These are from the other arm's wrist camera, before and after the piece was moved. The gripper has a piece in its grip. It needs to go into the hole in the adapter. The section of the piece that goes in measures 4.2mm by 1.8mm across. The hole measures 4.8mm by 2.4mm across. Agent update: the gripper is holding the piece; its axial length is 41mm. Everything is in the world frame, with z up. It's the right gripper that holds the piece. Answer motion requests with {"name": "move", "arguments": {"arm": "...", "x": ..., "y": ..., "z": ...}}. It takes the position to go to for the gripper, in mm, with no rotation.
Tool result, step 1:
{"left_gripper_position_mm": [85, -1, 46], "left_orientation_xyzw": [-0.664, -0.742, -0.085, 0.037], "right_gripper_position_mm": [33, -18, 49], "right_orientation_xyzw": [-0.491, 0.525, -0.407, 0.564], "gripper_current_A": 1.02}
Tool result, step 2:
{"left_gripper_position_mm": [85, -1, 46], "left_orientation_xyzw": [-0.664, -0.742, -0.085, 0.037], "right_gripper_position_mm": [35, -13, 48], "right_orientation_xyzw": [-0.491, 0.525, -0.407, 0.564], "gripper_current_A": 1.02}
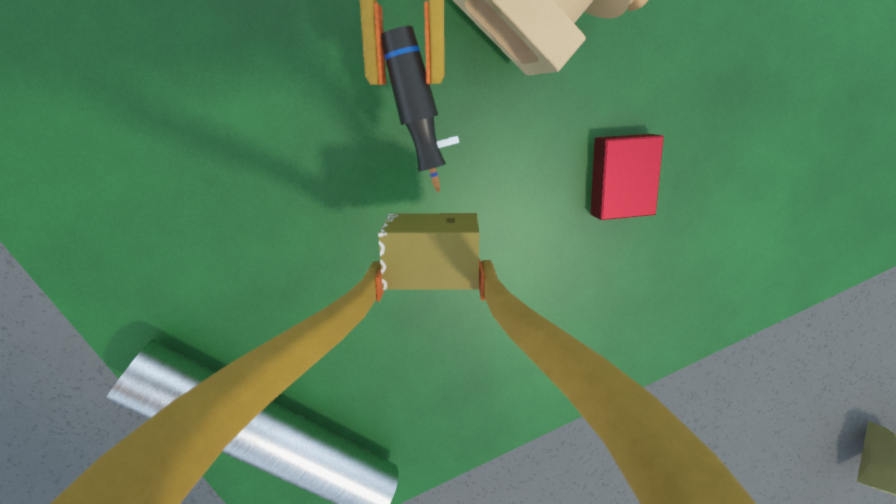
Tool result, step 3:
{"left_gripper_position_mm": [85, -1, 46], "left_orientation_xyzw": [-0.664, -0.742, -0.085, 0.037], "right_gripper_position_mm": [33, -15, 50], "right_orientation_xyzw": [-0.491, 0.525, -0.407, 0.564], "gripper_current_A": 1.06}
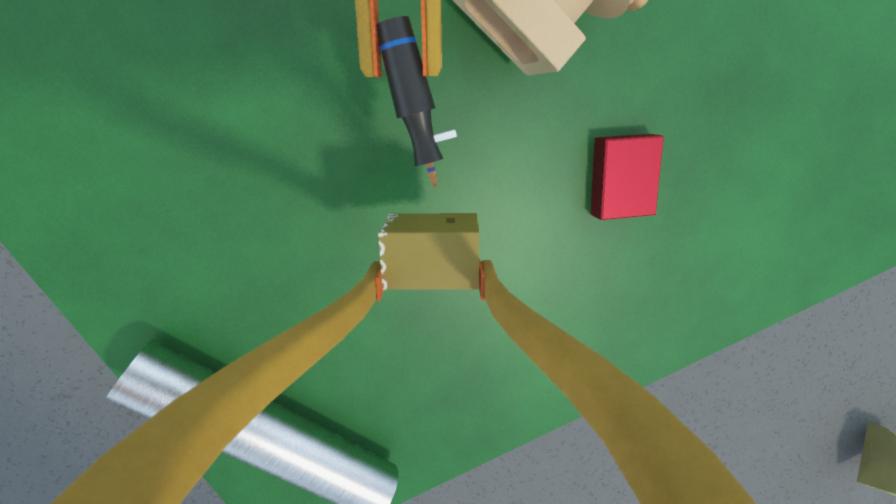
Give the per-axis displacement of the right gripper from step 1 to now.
[0, 3, 1]
